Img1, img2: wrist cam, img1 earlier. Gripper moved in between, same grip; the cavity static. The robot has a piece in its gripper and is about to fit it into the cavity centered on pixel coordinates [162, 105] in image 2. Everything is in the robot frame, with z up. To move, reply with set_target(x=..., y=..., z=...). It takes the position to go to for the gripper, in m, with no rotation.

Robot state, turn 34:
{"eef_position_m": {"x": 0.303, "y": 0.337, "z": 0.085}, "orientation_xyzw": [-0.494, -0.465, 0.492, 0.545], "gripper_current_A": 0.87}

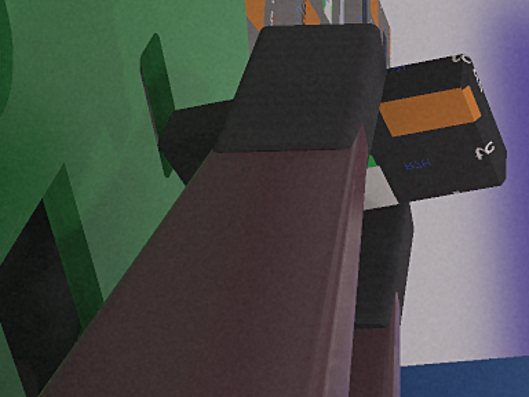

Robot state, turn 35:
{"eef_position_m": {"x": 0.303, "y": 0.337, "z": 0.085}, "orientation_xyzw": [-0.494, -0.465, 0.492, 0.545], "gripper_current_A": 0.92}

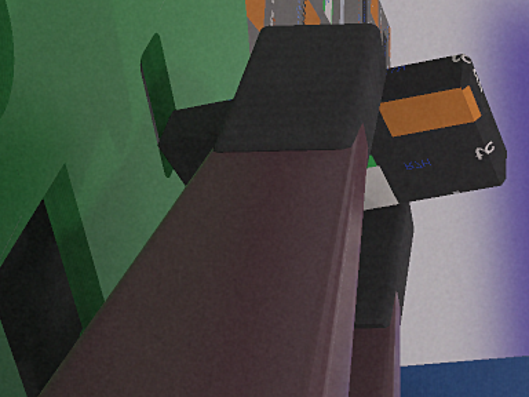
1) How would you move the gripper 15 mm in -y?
set_target(x=0.303, y=0.322, z=0.085)
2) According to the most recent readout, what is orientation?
[-0.494, -0.465, 0.492, 0.545]
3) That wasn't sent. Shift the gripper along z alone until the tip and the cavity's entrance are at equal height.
set_target(x=0.303, y=0.337, z=0.075)
